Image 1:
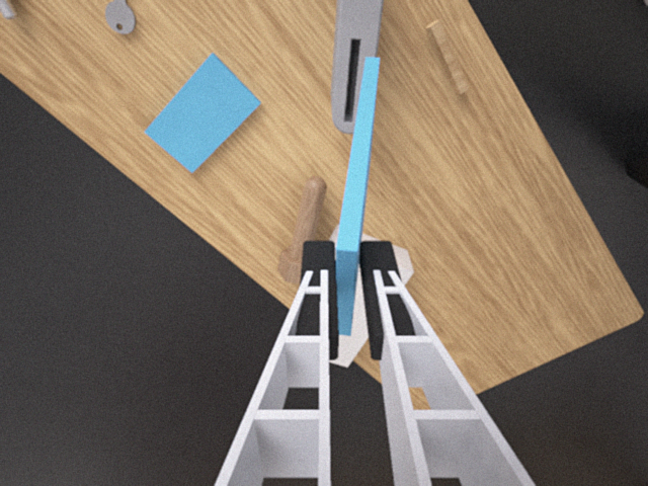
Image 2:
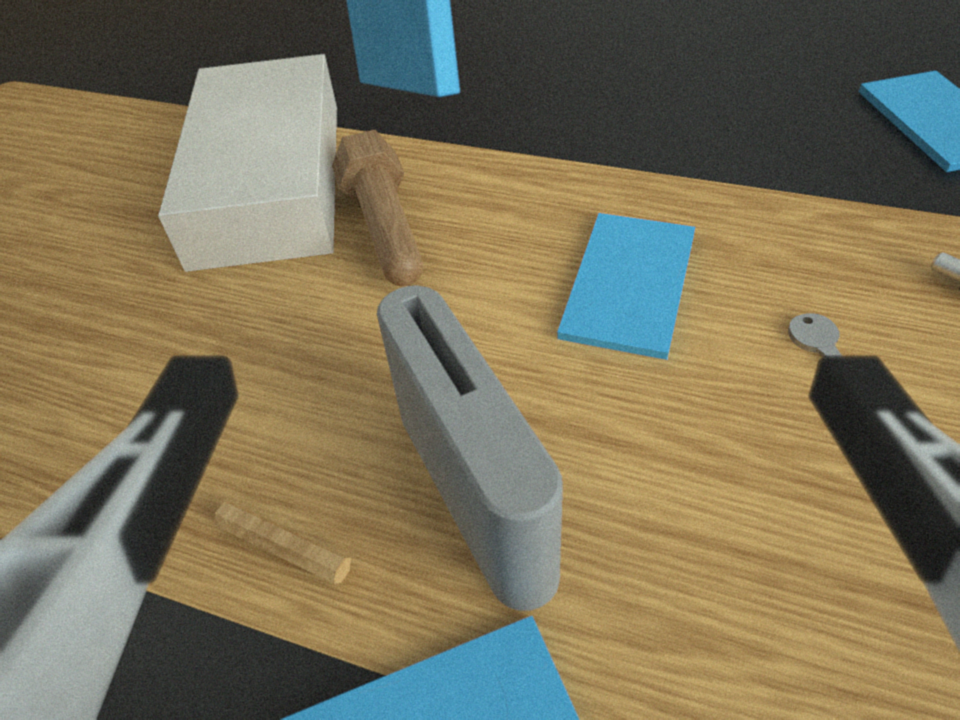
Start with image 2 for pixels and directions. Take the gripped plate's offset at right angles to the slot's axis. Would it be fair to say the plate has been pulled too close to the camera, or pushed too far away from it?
pulled
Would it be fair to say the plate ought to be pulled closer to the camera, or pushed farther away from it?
pushed
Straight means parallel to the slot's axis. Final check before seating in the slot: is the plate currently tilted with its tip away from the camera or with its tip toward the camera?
It is tilted with its tip 22° toward the camera.
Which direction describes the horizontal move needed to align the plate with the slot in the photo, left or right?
Left
